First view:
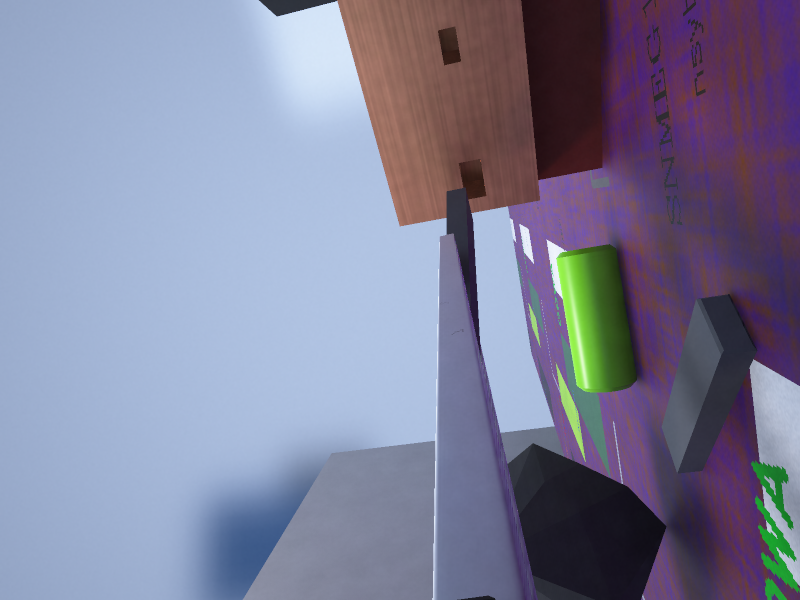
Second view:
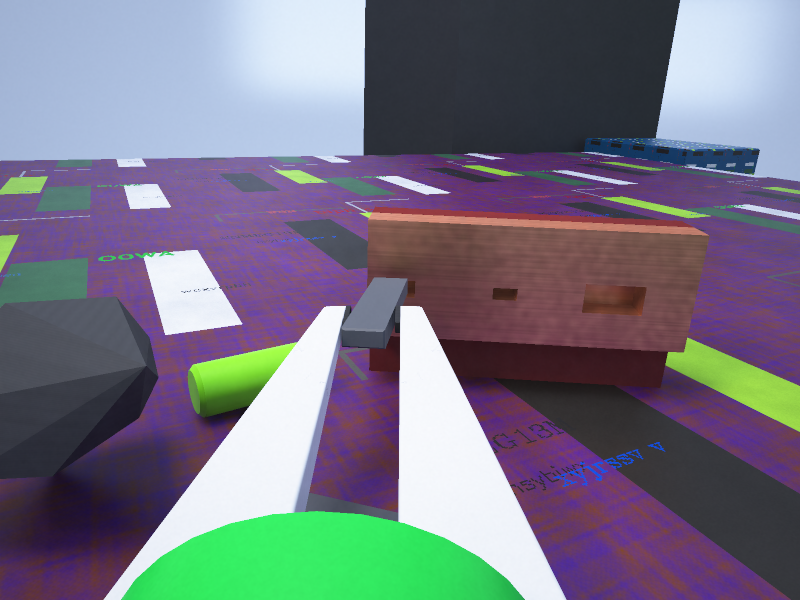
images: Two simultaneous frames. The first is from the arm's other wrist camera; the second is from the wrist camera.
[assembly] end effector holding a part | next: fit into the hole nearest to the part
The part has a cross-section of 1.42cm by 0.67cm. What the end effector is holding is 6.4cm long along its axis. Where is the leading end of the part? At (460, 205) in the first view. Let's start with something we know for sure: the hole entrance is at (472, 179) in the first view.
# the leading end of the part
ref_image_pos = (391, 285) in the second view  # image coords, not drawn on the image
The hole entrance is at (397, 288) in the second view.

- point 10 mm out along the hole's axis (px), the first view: (474, 193)
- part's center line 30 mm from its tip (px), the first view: (461, 258)
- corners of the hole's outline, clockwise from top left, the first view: (458, 163), (480, 158), (486, 196), (465, 200)
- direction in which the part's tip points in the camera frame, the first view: [0.06, -0.68, 0.73]
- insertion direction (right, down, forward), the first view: [0.03, -0.63, 0.78]
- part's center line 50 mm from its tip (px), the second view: (370, 324)
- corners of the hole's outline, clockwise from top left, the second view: (380, 279), (415, 281), (414, 297), (380, 296)
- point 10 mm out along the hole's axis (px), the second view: (396, 296)
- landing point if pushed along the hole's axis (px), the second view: (393, 276)
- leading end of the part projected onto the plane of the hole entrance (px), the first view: (458, 188)
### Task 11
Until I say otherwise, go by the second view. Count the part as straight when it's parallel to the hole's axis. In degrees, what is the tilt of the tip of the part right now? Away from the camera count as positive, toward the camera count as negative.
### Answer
+2°
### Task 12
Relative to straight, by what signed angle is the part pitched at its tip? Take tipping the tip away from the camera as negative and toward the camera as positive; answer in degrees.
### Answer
-2°
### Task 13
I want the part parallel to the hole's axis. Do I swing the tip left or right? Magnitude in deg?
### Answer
left, 4°
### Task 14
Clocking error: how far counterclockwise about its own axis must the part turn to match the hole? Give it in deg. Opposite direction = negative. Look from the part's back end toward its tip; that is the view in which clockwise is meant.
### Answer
-2
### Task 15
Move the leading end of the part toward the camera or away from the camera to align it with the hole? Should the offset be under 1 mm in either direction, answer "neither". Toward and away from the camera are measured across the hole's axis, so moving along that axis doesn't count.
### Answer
away
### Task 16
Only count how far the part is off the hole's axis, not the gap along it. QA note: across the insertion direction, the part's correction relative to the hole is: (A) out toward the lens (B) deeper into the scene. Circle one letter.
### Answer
B
